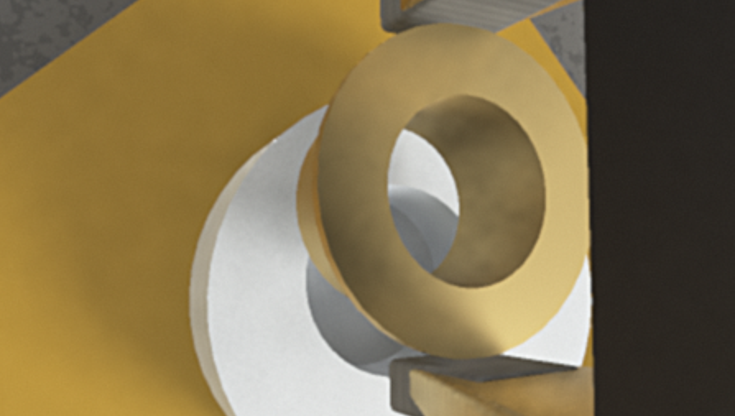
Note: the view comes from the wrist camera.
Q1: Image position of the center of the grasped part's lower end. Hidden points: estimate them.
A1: (392, 206)
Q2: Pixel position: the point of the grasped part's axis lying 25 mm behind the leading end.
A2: (470, 192)
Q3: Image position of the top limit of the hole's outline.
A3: (387, 185)
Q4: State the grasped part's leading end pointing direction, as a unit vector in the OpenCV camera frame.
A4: [-0.50, 0.02, 0.86]
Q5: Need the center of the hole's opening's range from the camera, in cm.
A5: 14.3 cm
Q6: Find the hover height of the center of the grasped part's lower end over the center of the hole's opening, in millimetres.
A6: 12.3 mm
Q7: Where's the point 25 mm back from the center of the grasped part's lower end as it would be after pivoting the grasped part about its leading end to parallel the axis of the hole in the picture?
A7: (458, 191)
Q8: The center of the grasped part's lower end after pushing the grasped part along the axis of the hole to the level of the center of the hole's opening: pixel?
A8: (368, 212)
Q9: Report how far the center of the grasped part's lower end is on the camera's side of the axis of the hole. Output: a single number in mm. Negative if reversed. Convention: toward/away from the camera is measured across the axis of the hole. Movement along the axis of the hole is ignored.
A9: 5.1
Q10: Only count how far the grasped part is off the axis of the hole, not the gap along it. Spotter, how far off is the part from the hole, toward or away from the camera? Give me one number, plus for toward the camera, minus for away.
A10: +5.1 mm
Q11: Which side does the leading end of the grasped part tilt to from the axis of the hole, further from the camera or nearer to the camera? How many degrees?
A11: Nearer, 5°
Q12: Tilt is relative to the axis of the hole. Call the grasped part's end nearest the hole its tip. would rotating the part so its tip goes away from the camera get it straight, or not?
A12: yes
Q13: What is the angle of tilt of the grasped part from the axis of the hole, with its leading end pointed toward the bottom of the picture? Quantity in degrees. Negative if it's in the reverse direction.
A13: -1
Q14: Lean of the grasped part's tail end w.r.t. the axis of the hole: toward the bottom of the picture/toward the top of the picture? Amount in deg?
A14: Down, 1°
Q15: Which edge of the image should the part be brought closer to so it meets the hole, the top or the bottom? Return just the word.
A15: bottom
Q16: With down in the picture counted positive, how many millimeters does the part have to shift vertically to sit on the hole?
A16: 14.7 mm
